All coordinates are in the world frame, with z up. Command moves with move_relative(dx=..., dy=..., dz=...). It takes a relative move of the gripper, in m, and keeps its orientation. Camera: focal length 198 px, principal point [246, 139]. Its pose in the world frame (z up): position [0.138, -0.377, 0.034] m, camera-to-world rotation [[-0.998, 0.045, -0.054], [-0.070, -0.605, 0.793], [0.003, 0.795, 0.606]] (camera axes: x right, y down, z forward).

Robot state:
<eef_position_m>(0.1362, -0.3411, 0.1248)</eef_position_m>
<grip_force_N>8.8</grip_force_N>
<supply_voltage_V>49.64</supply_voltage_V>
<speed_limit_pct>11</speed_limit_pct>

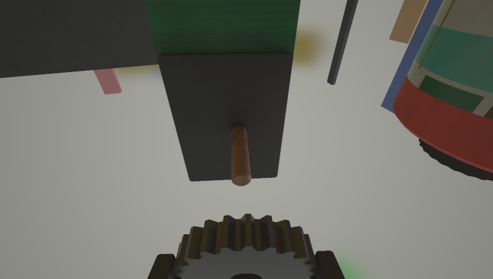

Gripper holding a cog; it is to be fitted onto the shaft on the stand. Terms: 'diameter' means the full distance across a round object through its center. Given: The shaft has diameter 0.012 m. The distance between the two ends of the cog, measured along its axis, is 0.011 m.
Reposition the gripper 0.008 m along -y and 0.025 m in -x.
move_relative(dx=-0.0250, dy=-0.0080, dz=0.0000)
